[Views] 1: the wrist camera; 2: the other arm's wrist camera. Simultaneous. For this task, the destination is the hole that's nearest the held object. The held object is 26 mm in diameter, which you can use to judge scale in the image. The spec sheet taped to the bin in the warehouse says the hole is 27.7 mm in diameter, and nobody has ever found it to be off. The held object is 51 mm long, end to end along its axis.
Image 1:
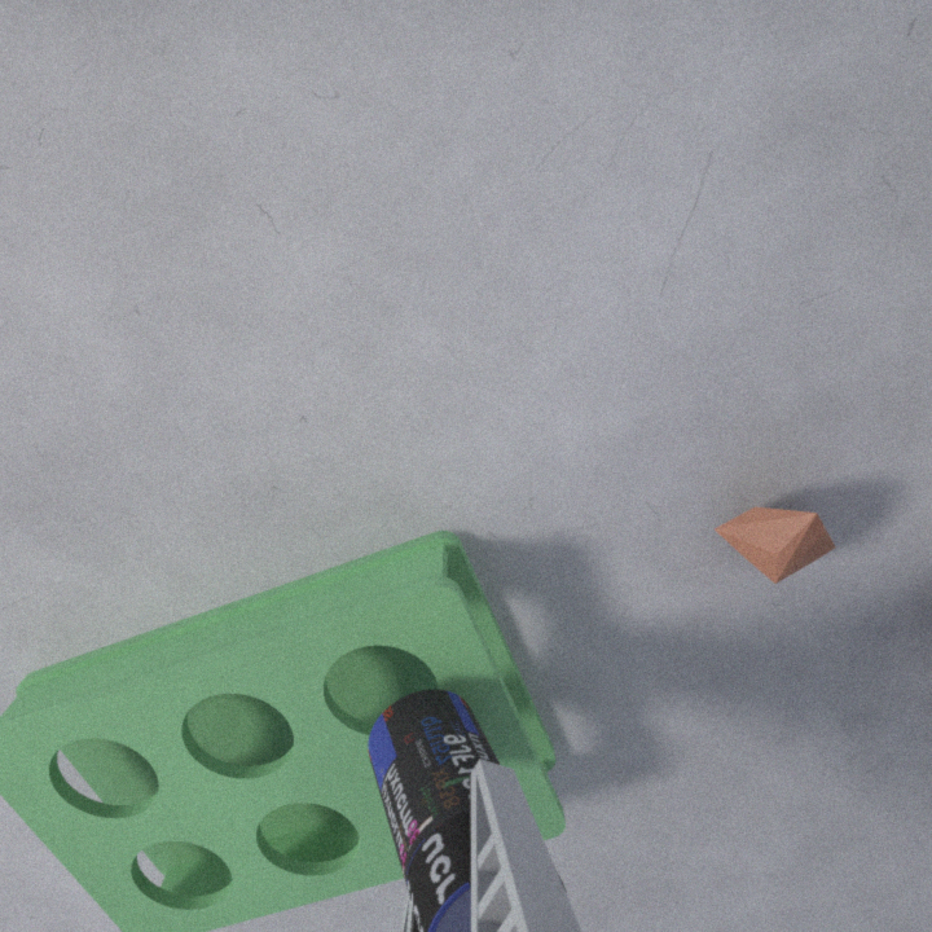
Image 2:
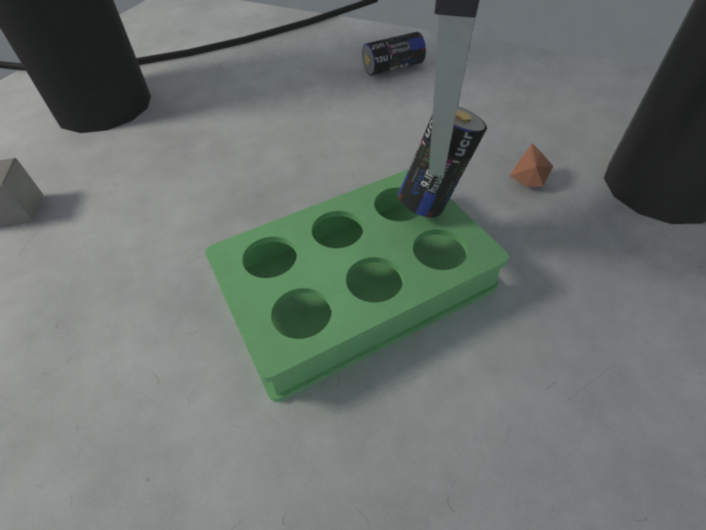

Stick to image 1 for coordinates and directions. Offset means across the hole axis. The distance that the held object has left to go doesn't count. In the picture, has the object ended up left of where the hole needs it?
No

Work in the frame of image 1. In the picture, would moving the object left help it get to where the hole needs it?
Yes

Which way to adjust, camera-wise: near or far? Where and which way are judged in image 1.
Near.

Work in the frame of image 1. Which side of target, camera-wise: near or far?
Far.

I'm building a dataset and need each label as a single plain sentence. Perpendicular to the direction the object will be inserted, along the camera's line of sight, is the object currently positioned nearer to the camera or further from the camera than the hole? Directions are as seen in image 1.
It is positioned further from the camera.

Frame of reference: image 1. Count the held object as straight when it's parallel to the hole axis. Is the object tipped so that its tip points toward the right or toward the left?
Its tip points toward the left.

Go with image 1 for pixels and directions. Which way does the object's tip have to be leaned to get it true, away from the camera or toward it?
Toward

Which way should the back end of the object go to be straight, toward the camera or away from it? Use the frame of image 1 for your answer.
Away from the camera, by 7.0°.
